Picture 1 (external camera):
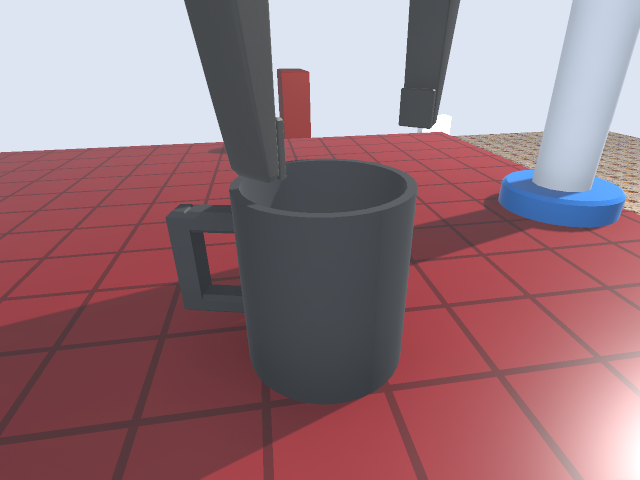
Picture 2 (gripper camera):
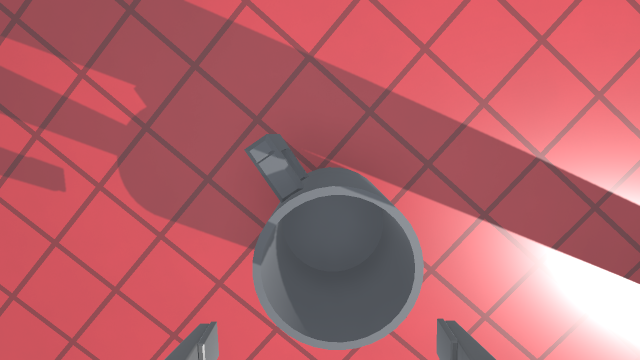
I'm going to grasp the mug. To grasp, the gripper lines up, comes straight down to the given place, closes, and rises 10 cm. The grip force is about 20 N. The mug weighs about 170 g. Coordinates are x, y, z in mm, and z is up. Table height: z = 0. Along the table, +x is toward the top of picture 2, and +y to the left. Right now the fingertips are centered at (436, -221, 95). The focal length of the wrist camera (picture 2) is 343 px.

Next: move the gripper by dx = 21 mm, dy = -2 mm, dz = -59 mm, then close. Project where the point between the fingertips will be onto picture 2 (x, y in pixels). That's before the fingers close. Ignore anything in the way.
(328, 233)

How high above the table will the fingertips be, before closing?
36 mm

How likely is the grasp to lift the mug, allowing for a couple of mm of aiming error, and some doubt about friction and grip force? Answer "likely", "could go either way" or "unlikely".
likely

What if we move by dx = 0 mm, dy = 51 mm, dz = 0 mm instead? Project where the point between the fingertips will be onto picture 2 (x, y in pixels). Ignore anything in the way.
(186, 335)

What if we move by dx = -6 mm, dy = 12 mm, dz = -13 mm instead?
(295, 330)

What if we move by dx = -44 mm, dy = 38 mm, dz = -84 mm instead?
(265, 322)
